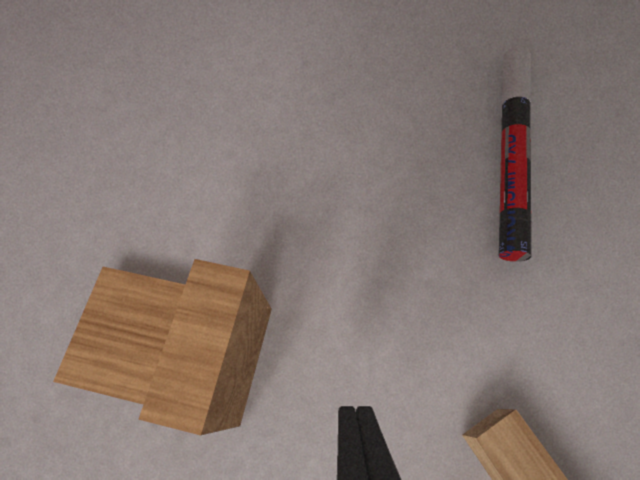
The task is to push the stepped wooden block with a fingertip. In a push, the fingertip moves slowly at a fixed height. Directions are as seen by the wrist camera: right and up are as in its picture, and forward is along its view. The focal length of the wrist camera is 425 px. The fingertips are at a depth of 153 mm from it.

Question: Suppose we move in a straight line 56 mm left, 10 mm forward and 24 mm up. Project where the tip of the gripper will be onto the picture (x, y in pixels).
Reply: (206, 352)

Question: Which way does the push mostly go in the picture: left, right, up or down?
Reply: left

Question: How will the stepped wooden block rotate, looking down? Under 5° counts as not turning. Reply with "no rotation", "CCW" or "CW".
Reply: no rotation
